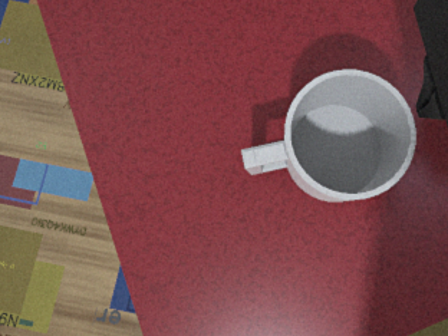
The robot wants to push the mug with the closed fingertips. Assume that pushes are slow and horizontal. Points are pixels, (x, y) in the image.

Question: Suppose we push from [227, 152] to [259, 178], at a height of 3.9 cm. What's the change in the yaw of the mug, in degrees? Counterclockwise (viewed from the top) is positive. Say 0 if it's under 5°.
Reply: 19
